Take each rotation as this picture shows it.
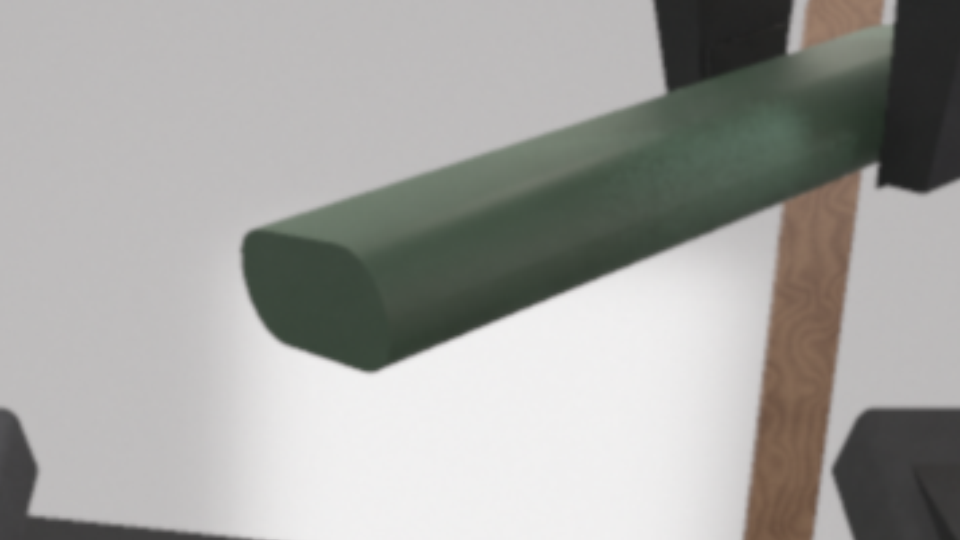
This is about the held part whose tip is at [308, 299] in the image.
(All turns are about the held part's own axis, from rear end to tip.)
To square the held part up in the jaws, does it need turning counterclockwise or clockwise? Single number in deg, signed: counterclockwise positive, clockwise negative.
-8
